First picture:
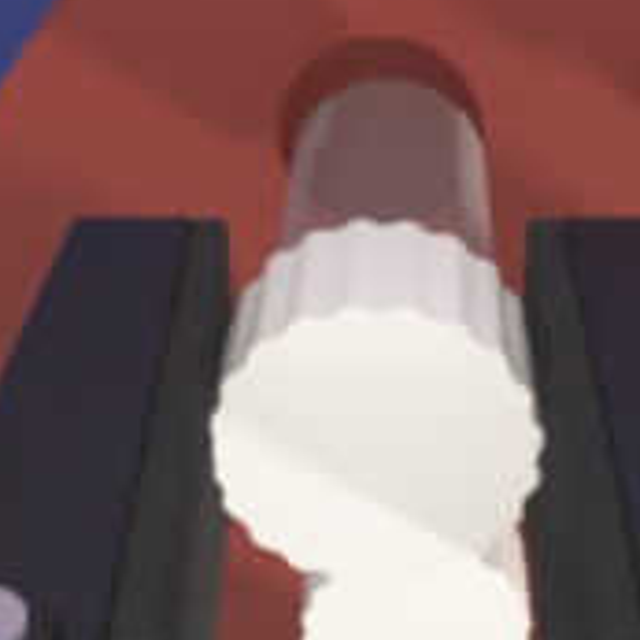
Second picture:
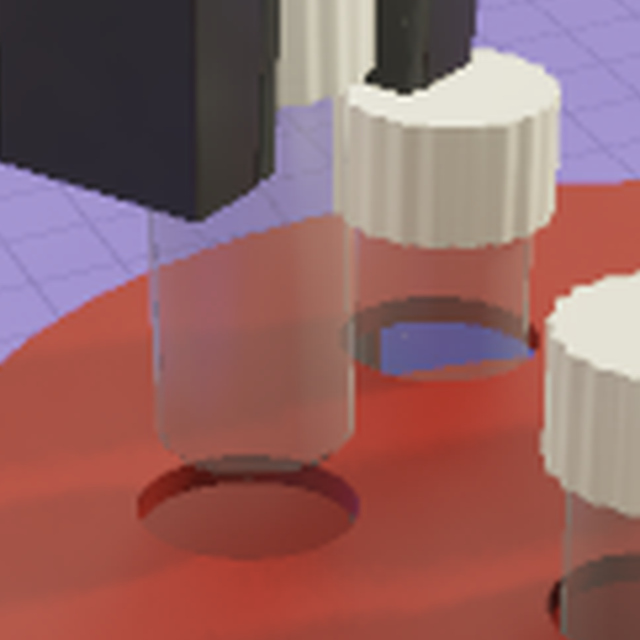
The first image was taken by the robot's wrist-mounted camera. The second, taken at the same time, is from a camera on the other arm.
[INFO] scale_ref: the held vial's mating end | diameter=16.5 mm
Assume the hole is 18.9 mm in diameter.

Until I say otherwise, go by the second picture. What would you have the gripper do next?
It's lined up and straight, so slide it straight in.
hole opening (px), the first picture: (379, 132)
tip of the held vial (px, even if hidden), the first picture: (389, 163)
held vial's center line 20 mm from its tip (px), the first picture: (384, 265)
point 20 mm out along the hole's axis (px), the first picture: (379, 230)
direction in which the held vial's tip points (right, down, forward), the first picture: [0.03, -0.48, 0.88]
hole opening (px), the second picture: (249, 506)
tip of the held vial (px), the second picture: (256, 435)
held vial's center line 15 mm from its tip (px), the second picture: (251, 275)
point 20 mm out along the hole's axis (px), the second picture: (249, 293)
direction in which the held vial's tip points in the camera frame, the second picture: [-0.04, 0.89, 0.45]
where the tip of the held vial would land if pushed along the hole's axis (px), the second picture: (256, 502)
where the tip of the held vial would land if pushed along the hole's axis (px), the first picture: (388, 134)
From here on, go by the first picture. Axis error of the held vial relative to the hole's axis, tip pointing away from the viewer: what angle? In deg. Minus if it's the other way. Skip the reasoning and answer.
1
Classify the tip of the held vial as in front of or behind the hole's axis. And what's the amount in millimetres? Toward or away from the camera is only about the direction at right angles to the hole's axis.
0.2 mm behind
